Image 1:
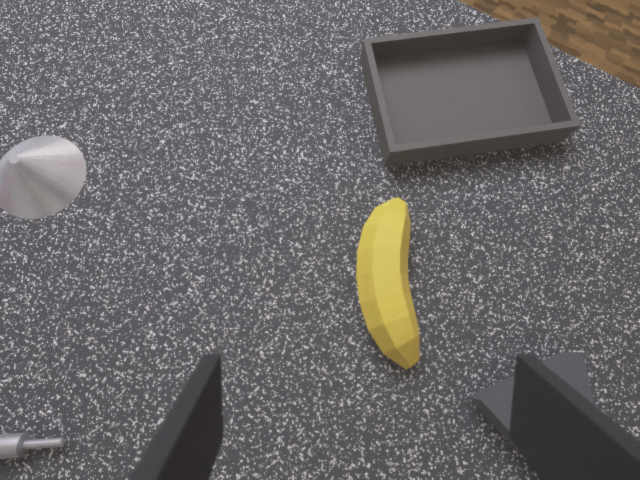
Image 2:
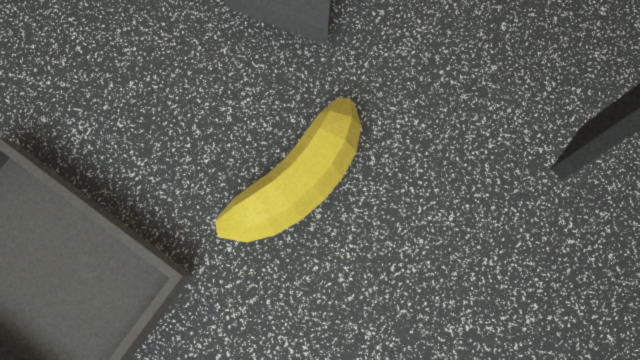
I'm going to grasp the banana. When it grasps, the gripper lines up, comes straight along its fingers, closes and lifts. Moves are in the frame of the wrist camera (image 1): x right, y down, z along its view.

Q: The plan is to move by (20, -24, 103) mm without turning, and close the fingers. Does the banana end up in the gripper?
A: Yes.
